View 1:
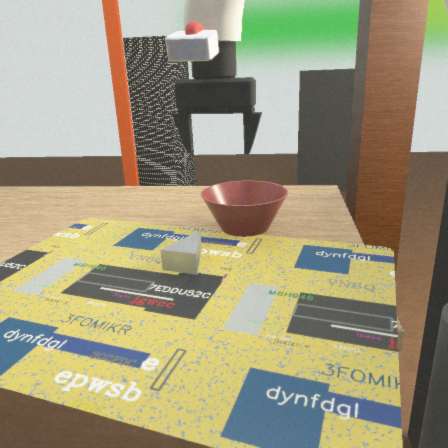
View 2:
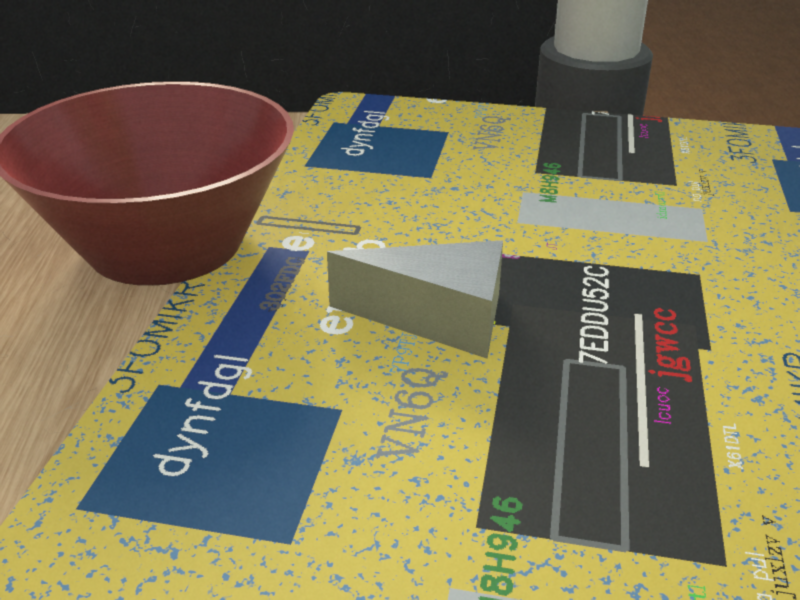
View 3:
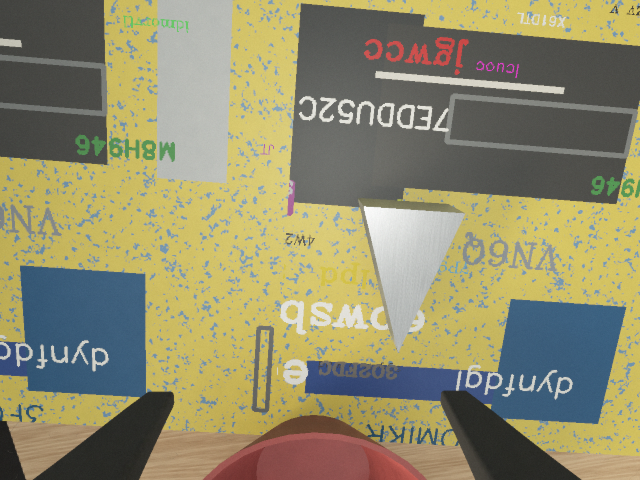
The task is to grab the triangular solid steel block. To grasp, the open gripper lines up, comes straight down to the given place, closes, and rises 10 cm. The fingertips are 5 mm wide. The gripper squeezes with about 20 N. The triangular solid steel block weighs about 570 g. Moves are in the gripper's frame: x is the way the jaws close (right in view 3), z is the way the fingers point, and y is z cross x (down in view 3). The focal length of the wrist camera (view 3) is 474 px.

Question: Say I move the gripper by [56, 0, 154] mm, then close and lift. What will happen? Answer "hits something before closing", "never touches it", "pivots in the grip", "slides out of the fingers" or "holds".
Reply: holds
